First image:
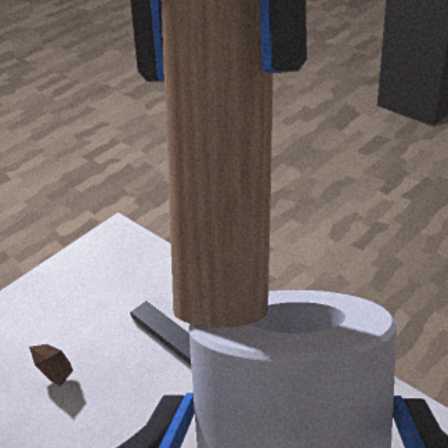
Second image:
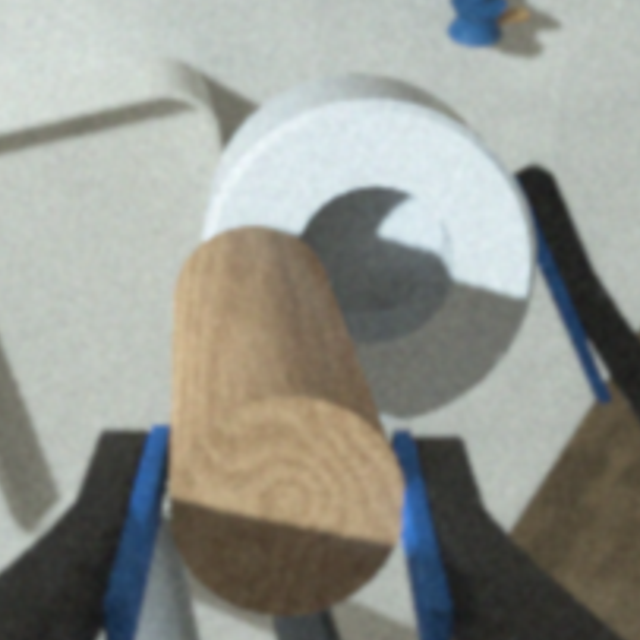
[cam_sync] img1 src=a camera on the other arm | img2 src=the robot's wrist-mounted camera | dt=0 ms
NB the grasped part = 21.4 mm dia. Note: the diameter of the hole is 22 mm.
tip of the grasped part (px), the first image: [221, 310]
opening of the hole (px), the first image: [296, 316]
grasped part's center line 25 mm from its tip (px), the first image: [220, 199]
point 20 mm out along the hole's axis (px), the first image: [295, 226]
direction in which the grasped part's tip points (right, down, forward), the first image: [-0.03, 0.94, 0.35]
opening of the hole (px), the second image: [374, 265]
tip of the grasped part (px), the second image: [252, 301]
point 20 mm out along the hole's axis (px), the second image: [387, 307]
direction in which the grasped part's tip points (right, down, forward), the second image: [-0.07, -0.26, 0.96]
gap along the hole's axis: 1 mm
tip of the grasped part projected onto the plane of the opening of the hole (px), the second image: [252, 300]
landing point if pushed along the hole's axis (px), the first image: [221, 313]

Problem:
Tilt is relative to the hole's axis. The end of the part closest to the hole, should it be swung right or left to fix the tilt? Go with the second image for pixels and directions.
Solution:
It should be swung right.

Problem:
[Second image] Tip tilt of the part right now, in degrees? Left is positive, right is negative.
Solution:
+2.9°

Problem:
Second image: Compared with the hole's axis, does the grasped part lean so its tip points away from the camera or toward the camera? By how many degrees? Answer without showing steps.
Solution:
toward, 0.9 degrees

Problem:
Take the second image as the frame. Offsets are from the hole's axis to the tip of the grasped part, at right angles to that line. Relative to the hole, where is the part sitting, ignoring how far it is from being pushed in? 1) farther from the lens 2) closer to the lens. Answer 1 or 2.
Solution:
1

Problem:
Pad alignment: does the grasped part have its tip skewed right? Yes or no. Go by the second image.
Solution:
no

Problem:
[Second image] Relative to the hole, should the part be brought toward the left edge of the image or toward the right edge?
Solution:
It should be brought toward the right edge.

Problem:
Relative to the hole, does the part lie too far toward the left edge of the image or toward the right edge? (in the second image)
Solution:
It lies too far toward the left edge.

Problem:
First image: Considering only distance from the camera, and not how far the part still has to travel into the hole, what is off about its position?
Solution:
It is too far from the camera

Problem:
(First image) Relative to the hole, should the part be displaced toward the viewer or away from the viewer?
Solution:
Toward the viewer
